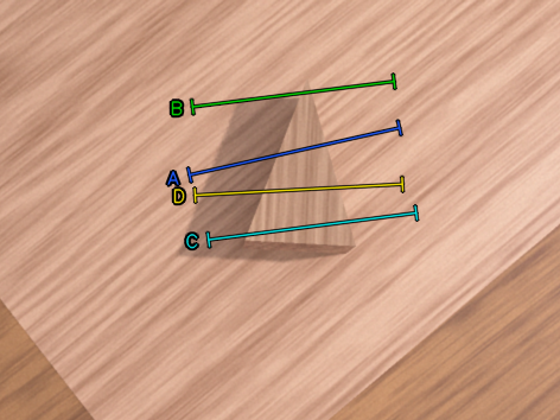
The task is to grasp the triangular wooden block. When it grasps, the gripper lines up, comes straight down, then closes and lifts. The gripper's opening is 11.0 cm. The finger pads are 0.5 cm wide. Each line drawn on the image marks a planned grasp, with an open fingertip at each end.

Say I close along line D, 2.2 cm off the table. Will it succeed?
Yes.
